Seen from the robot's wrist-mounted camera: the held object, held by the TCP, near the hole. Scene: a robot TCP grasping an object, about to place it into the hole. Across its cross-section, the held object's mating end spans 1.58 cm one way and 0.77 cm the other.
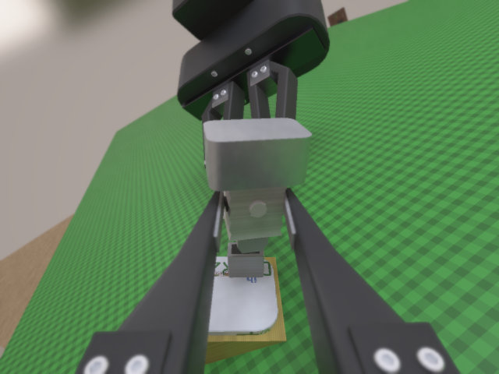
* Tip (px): (251, 248)
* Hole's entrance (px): (245, 248)
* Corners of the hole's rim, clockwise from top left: (231, 244), (259, 243), (260, 253), (231, 254)
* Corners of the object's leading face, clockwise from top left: (240, 246), (259, 244), (261, 251), (242, 253)
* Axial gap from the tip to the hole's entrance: 6.2 mm
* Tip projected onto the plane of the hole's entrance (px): (251, 257)

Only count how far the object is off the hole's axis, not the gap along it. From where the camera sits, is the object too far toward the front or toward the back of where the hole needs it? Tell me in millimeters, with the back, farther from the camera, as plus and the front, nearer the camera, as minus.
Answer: -7.0 mm

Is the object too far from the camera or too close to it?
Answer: Too close to the camera, by 7.0 mm.

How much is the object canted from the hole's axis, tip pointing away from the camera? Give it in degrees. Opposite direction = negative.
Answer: -1

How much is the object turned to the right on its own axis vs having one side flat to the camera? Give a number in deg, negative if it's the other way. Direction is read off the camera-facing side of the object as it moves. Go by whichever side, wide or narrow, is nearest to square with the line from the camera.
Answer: 13

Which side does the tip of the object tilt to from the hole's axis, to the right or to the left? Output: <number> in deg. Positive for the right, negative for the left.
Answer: -2

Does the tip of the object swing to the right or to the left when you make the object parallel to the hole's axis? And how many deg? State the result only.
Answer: Right, 2°

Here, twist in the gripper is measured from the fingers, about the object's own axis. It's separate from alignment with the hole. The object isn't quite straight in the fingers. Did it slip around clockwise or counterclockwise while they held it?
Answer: It slipped around counterclockwise, 11 degrees.

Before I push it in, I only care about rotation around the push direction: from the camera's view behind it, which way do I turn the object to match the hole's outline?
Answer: Clockwise

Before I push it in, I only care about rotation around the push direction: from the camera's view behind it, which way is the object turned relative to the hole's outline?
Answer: Counterclockwise
